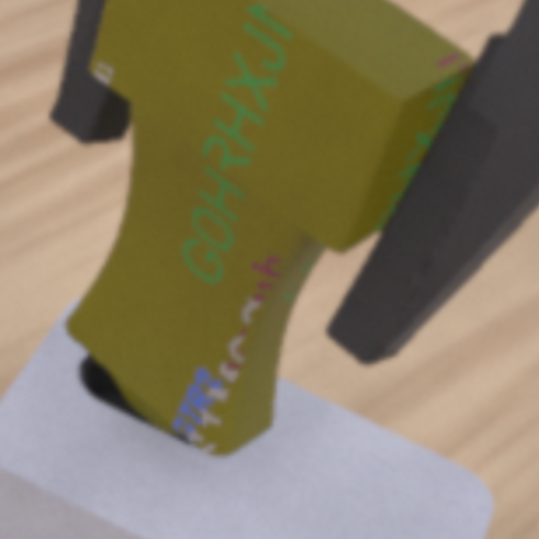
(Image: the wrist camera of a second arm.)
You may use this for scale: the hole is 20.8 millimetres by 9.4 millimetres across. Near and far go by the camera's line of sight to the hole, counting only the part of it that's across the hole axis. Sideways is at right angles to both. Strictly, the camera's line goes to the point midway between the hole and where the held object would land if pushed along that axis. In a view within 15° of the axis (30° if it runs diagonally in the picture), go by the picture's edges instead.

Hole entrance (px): [160, 396]
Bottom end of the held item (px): [153, 412]
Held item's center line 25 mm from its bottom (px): [205, 267]
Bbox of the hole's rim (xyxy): [86, 353, 234, 442]
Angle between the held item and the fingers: 18°
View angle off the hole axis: 47°

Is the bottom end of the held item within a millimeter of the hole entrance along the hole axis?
Yes
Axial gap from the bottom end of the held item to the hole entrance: 0.2 mm
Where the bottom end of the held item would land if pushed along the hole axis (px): [153, 414]

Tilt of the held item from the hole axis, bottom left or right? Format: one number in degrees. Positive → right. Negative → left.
-1

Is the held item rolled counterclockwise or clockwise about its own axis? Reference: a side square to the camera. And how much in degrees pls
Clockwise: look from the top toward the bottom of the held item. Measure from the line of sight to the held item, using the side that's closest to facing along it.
28° clockwise

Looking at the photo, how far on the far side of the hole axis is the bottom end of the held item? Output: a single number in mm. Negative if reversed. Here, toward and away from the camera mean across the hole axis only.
-3.5

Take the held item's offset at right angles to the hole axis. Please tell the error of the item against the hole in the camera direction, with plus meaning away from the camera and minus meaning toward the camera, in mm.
-3.5 mm

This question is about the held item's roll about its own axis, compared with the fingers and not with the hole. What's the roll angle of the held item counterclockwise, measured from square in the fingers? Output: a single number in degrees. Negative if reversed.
0

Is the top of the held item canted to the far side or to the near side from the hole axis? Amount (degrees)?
0°

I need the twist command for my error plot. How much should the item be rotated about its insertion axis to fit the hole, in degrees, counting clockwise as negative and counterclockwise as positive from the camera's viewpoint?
21°

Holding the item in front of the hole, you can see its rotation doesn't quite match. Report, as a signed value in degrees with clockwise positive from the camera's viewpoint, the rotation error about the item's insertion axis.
+21 degrees
